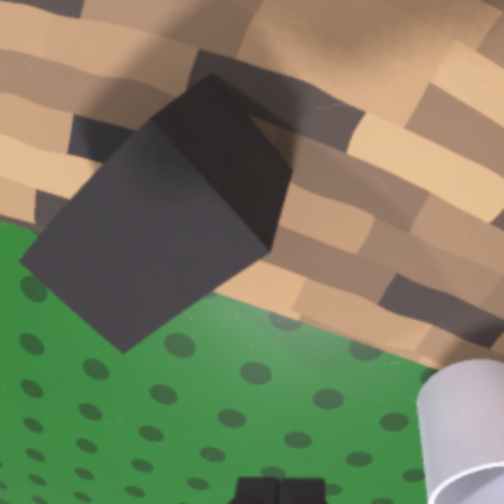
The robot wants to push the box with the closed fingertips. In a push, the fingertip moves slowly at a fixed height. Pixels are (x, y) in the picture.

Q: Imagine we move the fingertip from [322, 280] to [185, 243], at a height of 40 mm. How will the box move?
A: It slides, and turns clockwise by about 30° (seen from above).
